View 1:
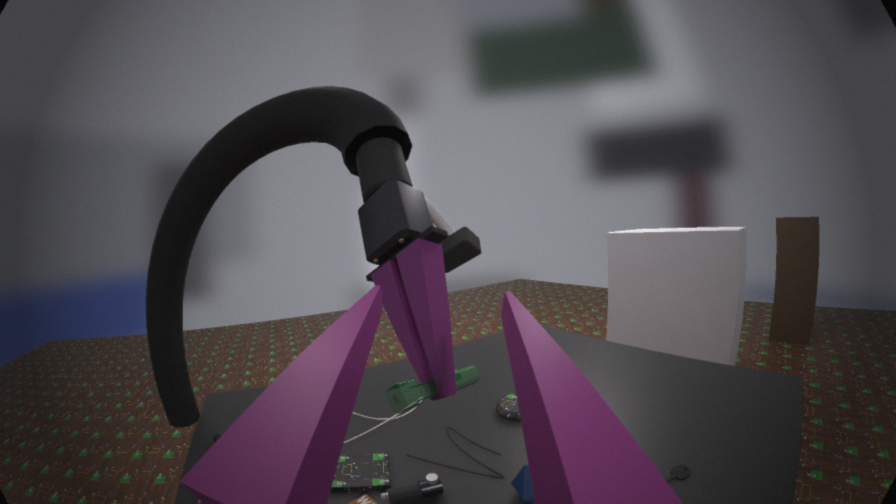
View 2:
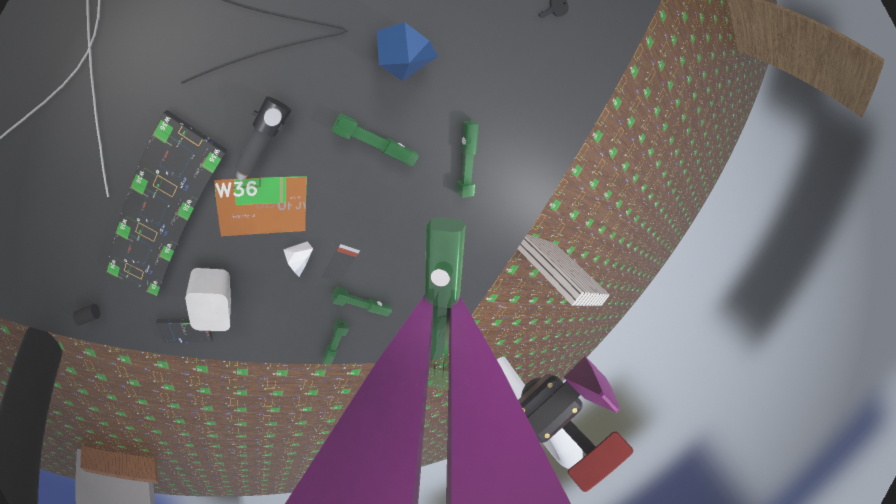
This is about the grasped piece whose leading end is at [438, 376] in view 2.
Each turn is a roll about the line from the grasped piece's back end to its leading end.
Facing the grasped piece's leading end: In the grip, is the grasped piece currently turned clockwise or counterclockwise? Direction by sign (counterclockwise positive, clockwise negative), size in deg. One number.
11

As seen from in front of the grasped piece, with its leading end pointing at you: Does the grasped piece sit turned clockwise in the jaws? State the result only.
no

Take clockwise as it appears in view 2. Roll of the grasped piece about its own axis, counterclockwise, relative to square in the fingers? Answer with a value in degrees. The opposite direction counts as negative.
-11
